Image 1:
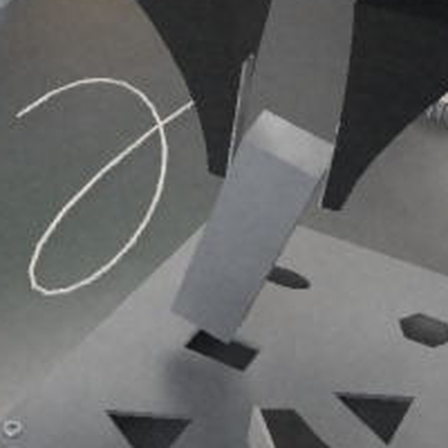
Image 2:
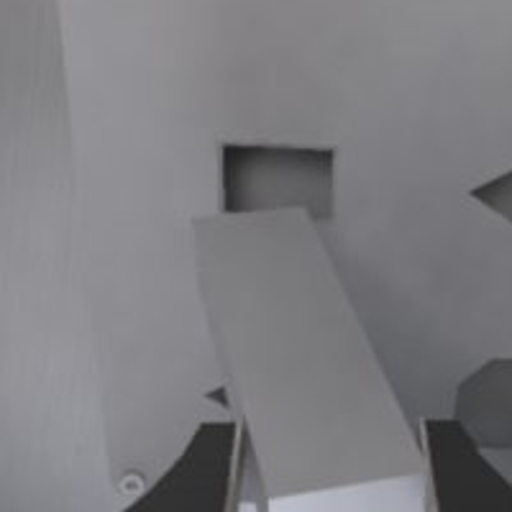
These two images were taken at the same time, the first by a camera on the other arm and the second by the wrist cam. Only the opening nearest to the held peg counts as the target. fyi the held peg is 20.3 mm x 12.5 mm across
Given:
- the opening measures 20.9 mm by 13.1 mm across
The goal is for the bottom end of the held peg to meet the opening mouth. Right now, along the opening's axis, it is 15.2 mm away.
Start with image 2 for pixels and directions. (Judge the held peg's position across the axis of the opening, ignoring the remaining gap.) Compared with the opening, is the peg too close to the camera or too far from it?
Too far
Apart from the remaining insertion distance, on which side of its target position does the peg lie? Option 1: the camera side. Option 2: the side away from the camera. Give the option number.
2
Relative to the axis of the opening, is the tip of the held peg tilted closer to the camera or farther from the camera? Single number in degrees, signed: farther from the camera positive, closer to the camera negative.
-7.8
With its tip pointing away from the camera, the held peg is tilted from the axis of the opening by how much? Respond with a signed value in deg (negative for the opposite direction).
-7.8
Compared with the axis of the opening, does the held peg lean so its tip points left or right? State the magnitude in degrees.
left, 15.6°
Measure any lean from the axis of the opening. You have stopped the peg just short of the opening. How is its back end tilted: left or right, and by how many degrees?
Right, 15.6°
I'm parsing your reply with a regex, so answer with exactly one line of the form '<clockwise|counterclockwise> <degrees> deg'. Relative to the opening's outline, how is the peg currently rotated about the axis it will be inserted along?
counterclockwise 2.9 deg
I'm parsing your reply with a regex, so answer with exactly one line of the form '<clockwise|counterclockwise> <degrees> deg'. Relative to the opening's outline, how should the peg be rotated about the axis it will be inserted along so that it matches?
clockwise 2.9 deg
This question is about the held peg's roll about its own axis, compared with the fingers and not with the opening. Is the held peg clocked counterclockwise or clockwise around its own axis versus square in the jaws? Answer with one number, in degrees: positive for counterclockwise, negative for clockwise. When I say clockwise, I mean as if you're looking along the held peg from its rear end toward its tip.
-1.3
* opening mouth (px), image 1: (222, 346)
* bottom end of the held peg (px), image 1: (207, 314)
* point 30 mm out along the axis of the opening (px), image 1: (238, 268)
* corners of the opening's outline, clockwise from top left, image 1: (202, 324), (260, 347), (243, 369), (183, 344)
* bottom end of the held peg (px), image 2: (249, 243)
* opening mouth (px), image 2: (277, 183)
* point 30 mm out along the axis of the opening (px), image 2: (270, 236)
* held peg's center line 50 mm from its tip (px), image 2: (314, 423)
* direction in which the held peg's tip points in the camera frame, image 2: [-0.27, -0.66, 0.70]
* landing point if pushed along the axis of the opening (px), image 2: (255, 216)
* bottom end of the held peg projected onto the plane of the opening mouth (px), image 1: (200, 352)
